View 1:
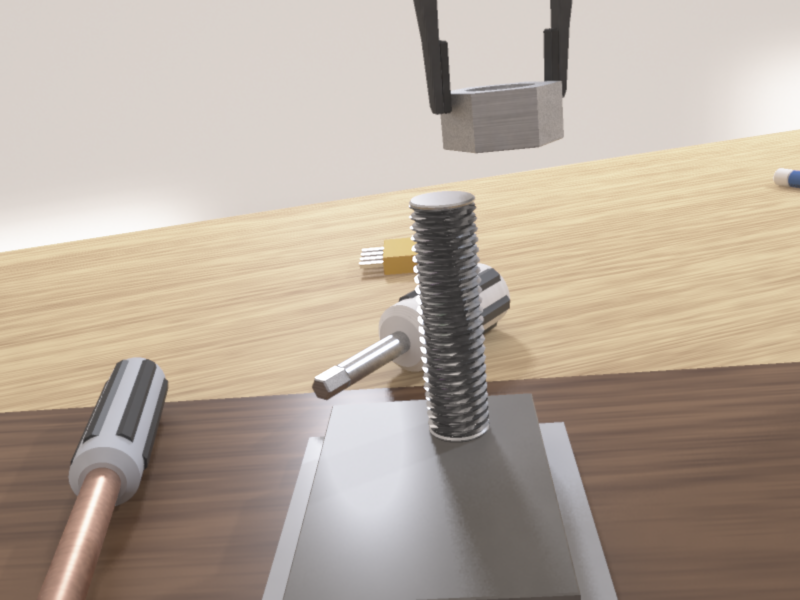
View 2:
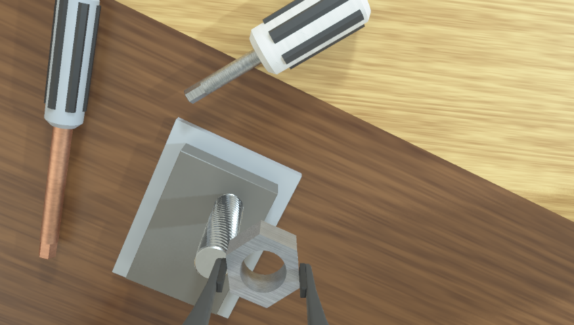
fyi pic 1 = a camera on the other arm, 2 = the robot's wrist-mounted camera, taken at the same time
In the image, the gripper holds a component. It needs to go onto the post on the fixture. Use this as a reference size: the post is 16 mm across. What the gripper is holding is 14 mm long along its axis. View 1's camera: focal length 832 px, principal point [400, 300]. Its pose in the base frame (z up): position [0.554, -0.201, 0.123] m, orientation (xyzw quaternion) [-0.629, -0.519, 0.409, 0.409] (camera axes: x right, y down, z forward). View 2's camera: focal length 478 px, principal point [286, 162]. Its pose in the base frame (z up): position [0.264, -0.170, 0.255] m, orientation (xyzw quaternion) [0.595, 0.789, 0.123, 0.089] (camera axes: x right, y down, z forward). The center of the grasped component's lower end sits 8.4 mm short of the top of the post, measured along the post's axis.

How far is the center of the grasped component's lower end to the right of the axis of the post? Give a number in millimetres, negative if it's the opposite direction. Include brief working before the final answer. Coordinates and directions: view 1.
Leading end at [503, 144], post at [441, 197]
Gap along the axis ≈ 8.4 mm
Pushed straight on, it lands at [505, 177]
Its miss has a component of 64.1 px right
Scale that way ≈ 4.18 px/mm
Offset = 64.1 / 4.18 = 15.3 mm
Final answer: +15.3
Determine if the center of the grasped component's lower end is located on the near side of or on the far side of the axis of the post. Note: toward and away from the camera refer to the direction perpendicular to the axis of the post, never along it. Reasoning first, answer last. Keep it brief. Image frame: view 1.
View 1: leading end at [503, 144], post at [441, 197]
View 2: leading end at [264, 255], post at [212, 263]
Let g be the gap along the axis, d the offset away from view 1's camera, and s the offset to the right in view 1
s ≈ 15.3 mm
In view 1 it looks 11.9 mm out along the axis: 0.98 g + 0.22 d - 0.01 s = 11.9
In view 2 it looks -8.1 mm out along the axis: 0.51 g - 0.85 d + 0.16 s = -8.1
Solving: g = 8.4 mm, d = 17.4 mm
Final answer: far side
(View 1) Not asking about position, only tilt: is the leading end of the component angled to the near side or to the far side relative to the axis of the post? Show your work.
If it were straight, the component would be seen about 81° from end-on
It's seen about 83° from end-on
Its rear end leans 83 - 81 = 2° to the far side, so its leading end points to the near side
Final answer: near side
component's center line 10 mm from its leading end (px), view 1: [500, 102]
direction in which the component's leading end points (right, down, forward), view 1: [0.10, 0.95, 0.29]
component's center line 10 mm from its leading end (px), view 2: [263, 267]
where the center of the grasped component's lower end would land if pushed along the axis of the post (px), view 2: [265, 245]
